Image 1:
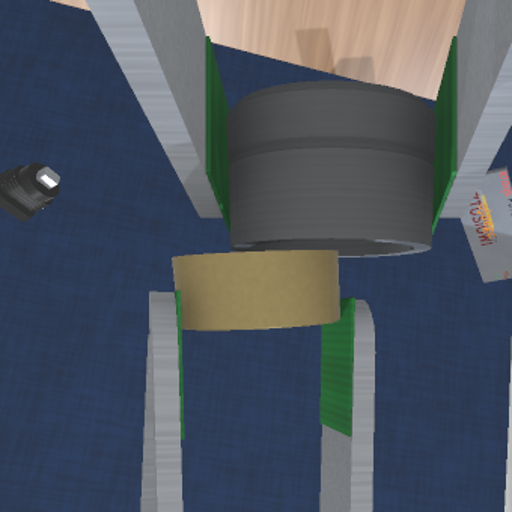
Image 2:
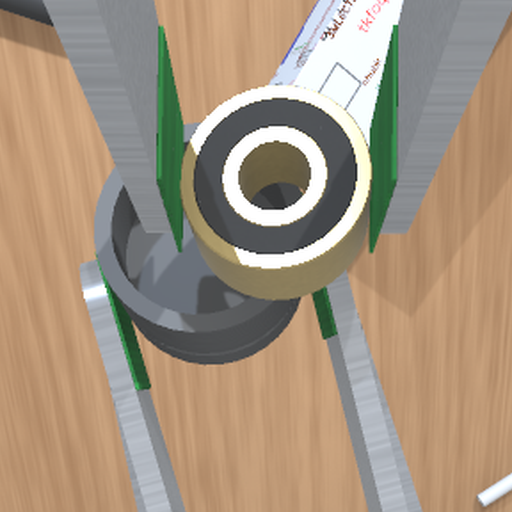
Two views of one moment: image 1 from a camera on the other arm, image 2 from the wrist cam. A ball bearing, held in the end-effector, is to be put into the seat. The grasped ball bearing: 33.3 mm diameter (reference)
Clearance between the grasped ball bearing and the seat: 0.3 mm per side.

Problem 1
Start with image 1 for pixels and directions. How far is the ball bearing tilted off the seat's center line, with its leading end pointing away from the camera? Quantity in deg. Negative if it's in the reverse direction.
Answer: -3

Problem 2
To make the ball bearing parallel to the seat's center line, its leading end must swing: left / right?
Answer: Right

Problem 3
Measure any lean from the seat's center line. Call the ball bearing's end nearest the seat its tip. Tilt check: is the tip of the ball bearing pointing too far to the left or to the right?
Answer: left

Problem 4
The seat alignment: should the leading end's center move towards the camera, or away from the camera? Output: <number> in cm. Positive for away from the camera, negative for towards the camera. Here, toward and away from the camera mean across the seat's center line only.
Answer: 0.18

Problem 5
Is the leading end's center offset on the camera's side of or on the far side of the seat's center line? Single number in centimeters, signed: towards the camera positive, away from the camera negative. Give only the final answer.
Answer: 0.18
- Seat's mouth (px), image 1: (331, 249)
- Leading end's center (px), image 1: (255, 254)
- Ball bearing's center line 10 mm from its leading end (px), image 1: (259, 305)
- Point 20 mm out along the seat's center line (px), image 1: (331, 348)
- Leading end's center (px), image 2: (280, 214)
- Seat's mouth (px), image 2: (199, 226)
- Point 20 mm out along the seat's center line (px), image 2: (184, 174)
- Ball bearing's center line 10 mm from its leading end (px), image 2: (276, 186)
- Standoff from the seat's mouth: 0.13 cm
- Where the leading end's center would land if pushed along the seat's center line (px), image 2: (280, 217)
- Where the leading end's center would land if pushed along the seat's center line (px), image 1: (255, 248)

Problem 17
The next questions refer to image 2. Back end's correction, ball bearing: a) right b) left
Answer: a

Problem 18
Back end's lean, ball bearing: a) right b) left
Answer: b
